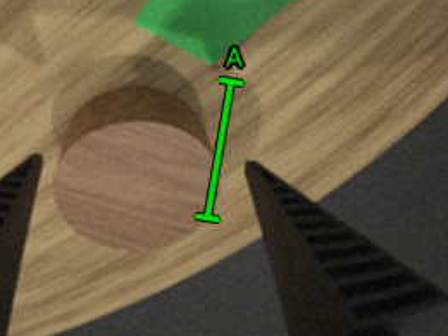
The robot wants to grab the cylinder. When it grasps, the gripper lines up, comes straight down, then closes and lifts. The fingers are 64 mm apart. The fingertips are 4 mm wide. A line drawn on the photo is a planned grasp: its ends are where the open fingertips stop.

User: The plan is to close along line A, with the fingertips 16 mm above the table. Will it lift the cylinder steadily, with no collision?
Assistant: No.
